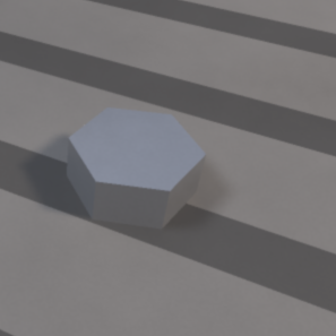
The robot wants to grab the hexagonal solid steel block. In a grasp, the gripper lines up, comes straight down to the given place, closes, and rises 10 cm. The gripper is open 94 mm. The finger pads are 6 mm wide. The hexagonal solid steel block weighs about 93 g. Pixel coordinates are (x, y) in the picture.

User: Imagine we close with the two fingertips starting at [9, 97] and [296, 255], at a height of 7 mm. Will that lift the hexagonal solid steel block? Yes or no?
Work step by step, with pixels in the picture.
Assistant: Way in: clear.
The fingers overlap it by 7 mm from their tips.
Width at the pads: 31 mm
Once gripped, the pads press on it head-on.
Weight: about 93 g
Center of mass: [133, 165], 0 mm horizontally from the middle of where it's gripped
The pads can hold that.
Answer: Yes
